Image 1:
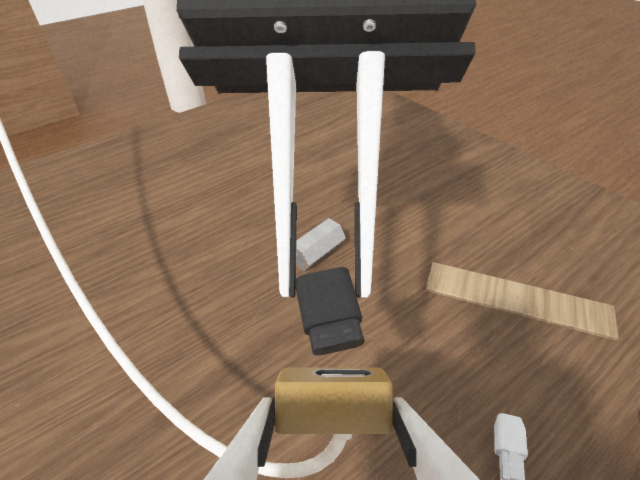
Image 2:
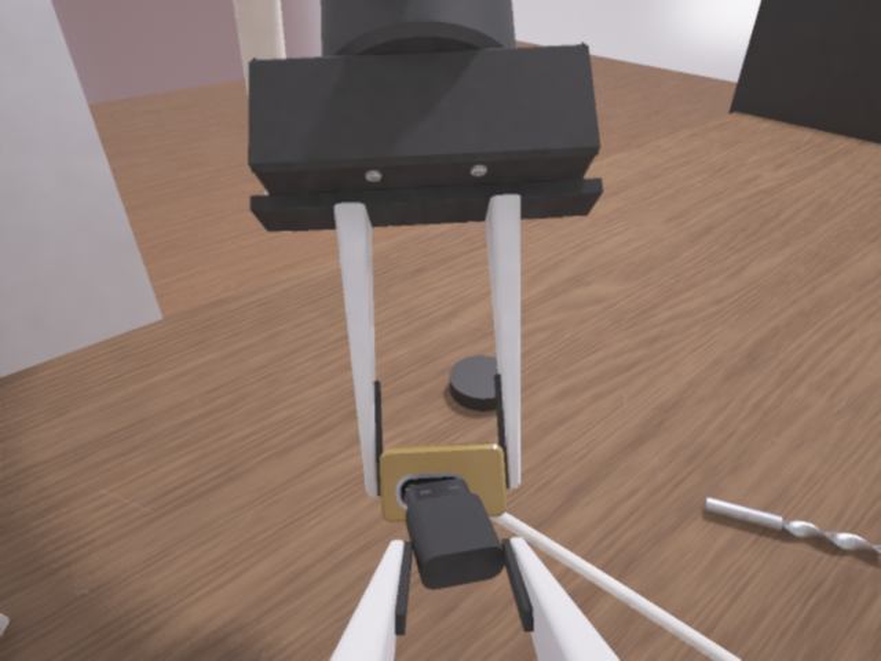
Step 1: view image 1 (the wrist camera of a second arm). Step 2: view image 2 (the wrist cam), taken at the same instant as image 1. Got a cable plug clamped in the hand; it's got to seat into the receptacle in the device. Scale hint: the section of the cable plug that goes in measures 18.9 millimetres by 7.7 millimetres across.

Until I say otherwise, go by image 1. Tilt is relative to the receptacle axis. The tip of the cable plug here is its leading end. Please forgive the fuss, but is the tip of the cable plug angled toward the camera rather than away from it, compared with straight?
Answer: Yes

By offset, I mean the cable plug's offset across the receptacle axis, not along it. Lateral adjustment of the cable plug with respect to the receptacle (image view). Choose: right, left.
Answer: Right

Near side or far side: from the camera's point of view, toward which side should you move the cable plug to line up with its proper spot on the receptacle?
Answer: Far side

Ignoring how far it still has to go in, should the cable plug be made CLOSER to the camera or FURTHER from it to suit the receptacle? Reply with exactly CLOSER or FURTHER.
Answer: FURTHER

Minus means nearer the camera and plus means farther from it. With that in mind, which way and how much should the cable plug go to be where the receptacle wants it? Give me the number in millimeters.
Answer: +1.2 mm

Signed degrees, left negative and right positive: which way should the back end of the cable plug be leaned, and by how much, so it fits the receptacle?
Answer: +13°

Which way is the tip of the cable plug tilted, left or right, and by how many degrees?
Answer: Right, 13 degrees
